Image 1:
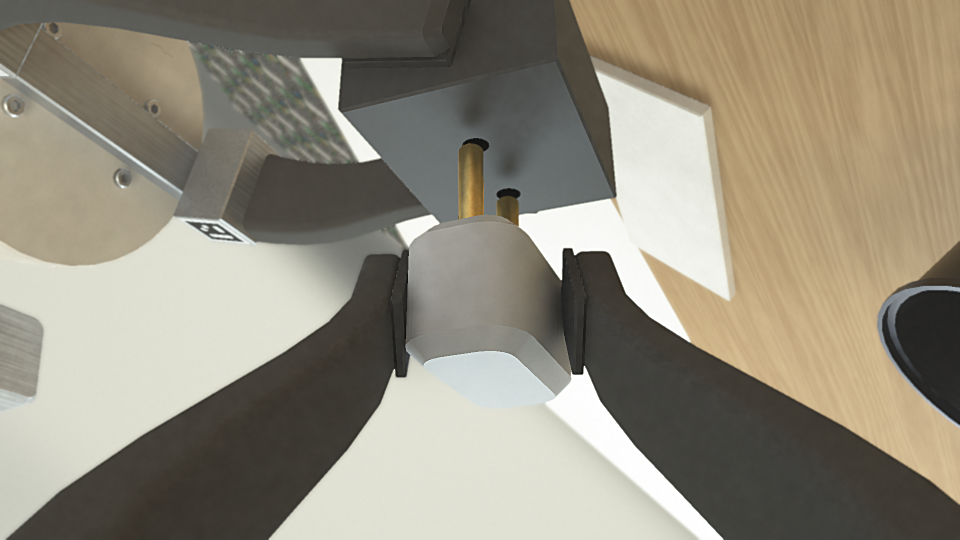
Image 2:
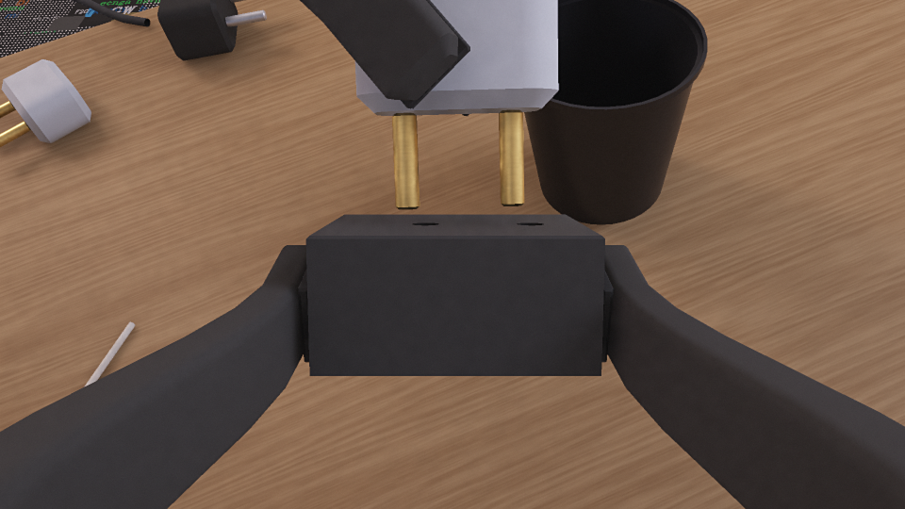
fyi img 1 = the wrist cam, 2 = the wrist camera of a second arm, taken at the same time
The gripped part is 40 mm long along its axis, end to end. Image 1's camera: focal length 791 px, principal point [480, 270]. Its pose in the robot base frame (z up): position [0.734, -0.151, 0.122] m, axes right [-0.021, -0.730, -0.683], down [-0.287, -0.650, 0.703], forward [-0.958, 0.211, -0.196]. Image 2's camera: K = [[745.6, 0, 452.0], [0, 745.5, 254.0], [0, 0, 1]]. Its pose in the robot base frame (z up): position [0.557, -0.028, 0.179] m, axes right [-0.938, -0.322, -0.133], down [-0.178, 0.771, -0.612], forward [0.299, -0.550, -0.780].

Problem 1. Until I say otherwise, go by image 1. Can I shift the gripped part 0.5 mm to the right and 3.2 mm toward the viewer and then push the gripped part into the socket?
No. That move goes the wrong way. Shift the gripped part 0.5 mm to the right and 3.2 mm away from the viewer. Then guide it straight in.
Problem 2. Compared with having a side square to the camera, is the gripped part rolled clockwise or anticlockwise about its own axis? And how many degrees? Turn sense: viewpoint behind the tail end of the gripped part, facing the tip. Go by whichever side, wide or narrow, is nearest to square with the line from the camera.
Anticlockwise, 21 degrees
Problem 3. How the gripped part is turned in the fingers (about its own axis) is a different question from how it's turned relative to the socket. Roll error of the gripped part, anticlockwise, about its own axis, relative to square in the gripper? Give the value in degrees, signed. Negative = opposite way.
21
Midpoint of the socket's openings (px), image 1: [492, 171]
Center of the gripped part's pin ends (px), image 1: [490, 176]
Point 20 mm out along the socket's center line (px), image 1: [494, 265]
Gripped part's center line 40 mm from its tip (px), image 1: [493, 380]
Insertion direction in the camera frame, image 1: [-0.01, -0.91, 0.41]
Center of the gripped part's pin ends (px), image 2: [460, 207]
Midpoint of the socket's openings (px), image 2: [478, 224]
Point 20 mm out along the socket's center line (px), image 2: [478, 111]
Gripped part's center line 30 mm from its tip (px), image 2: [455, 37]
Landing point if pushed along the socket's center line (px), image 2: [460, 223]
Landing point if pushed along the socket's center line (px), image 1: [490, 162]
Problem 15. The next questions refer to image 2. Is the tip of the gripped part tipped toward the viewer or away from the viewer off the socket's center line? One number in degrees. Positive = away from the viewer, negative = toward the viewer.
0
